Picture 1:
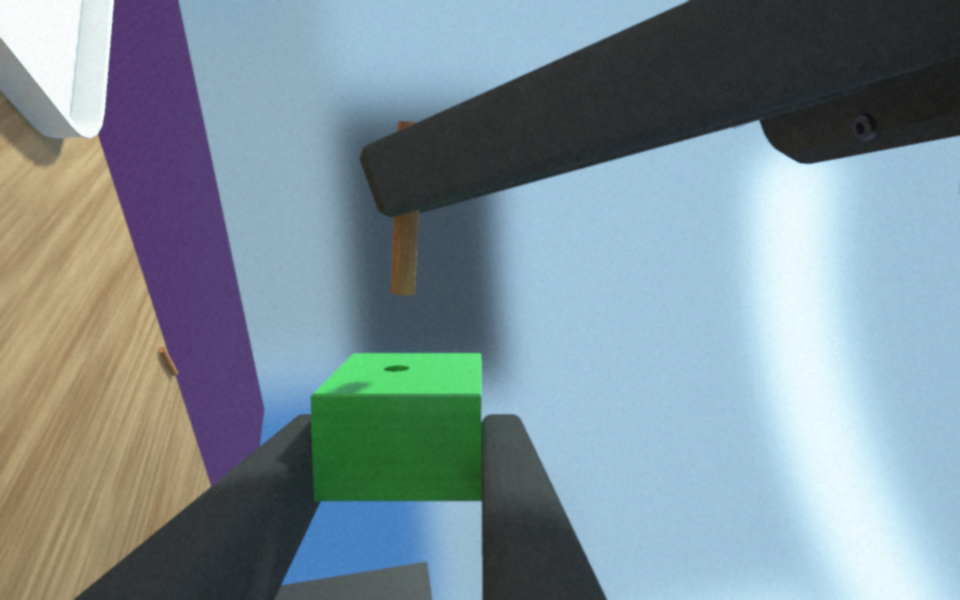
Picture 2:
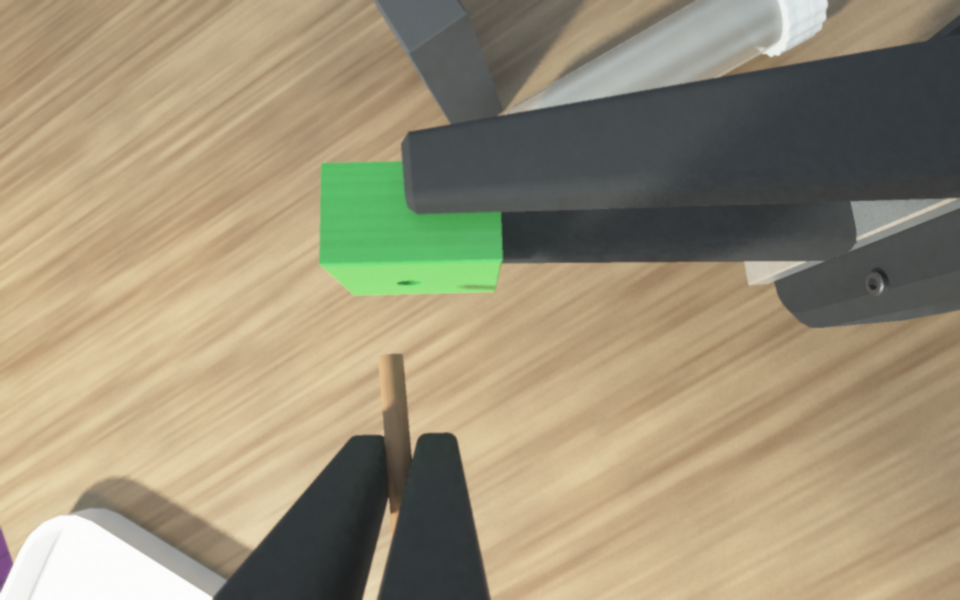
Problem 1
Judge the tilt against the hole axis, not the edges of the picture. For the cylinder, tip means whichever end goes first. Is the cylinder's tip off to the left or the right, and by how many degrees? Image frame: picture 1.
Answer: The left, 3.4°

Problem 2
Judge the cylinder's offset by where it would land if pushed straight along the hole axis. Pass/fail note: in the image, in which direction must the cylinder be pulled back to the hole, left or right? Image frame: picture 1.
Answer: Left

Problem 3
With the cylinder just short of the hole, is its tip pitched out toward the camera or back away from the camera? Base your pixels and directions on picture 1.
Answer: Back away from the camera

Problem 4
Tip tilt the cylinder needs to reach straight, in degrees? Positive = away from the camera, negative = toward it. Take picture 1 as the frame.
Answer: -5.5°

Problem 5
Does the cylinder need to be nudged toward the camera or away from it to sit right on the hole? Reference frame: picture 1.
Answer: Toward it

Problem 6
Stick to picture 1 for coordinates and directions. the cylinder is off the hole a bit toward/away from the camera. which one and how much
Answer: away, 3 mm

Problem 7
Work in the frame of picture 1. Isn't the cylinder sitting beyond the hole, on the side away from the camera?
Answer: Yes
